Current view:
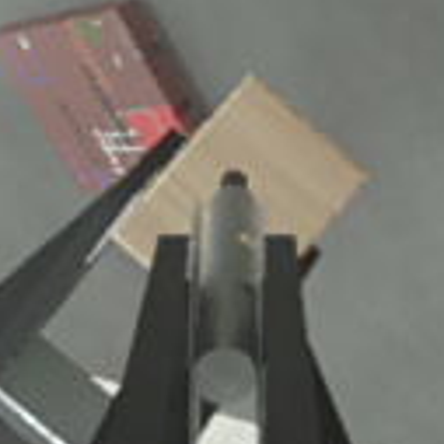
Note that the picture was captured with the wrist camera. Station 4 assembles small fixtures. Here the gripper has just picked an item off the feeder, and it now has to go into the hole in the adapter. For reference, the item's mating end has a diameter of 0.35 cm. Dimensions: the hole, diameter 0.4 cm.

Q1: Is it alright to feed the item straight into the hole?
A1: Not yet. Tilt the item's back end 19.2° toward the top of the picture, pivoting on its leading end. Then push it straight in.
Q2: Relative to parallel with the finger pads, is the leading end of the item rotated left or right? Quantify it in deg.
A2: 0.0°
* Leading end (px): (234, 185)
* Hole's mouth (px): (234, 182)
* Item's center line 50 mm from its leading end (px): (225, 373)
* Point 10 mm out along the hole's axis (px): (234, 186)
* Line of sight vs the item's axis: 22.0°
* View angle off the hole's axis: 2.6°
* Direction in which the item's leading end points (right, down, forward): [-0.01, -0.29, 0.96]
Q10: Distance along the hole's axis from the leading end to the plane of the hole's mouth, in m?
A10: Can't tell exactly when looking along the axis: roughly 0.000 to 0.015 m. A side view would settle it.
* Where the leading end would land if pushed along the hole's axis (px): (234, 183)
